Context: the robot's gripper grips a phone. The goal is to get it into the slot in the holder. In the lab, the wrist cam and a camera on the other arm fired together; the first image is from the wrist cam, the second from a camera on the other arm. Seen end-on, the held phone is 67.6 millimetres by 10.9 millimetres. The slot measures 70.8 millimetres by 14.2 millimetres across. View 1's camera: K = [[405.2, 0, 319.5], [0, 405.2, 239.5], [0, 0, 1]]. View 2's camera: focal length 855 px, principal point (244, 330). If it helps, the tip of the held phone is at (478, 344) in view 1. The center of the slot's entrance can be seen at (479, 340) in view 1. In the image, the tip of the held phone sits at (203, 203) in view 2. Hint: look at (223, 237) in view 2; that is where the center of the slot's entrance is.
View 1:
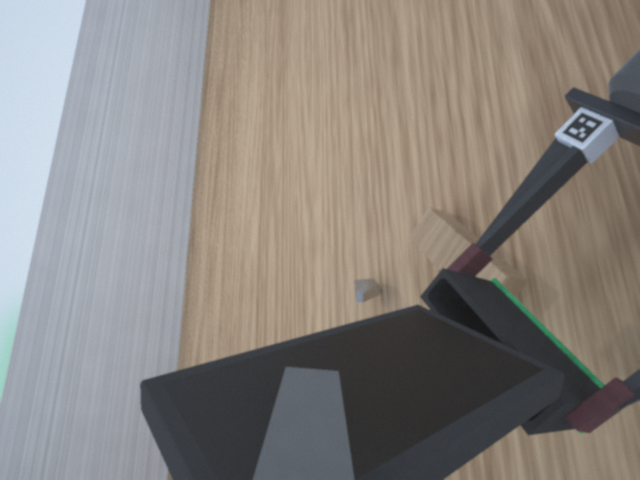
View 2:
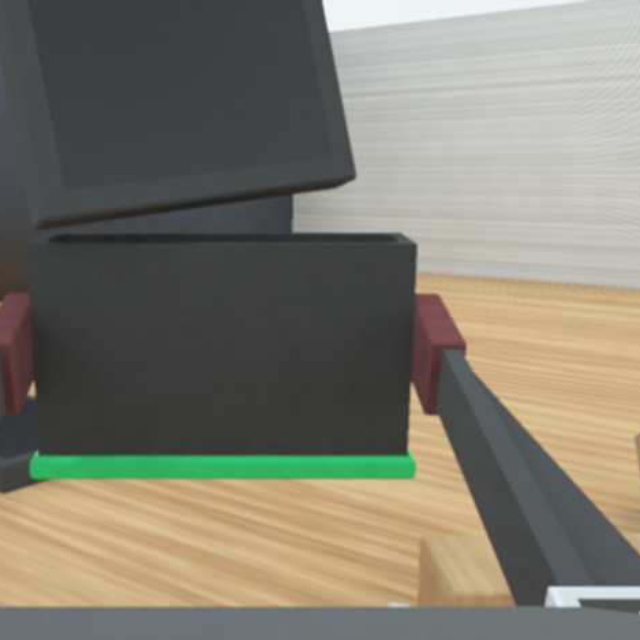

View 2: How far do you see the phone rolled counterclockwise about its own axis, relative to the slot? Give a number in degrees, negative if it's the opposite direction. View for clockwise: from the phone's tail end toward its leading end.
+23
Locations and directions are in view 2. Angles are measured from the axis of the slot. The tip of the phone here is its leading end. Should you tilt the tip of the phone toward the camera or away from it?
away
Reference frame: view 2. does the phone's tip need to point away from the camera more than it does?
yes
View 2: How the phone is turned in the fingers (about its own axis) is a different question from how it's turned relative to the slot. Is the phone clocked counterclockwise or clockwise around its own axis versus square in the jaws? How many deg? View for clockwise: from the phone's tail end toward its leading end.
0 degrees
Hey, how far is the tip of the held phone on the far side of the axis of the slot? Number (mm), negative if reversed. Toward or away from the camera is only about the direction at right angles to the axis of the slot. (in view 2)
-1.1
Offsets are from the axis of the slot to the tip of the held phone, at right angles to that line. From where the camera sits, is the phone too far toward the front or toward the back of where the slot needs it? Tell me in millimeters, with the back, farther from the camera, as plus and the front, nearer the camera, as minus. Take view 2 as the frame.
-1.1 mm
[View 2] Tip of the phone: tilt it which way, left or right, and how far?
11° to the left
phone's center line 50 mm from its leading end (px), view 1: (396, 379)
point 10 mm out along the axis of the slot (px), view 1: (466, 339)
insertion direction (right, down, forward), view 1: [0.80, 0.21, 0.57]
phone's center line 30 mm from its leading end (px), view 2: (174, 57)
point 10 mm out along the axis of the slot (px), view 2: (222, 188)
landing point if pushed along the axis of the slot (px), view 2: (203, 238)
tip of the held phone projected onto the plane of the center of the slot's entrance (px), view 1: (487, 345)
